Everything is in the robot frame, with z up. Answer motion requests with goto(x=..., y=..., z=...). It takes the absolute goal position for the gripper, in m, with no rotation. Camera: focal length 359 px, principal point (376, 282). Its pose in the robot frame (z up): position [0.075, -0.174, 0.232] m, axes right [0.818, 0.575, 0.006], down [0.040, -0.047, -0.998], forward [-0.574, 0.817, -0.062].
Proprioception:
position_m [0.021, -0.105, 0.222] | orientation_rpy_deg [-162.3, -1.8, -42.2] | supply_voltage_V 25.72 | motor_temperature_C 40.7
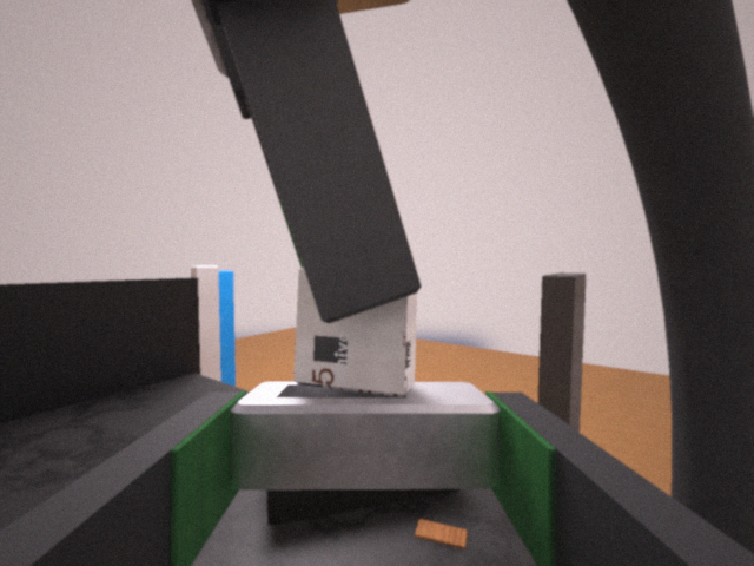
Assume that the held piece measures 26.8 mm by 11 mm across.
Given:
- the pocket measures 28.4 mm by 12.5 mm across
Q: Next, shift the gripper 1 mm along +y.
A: goto(x=0.021, y=-0.104, z=0.222)

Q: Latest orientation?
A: [-162.3, -1.8, -42.2]
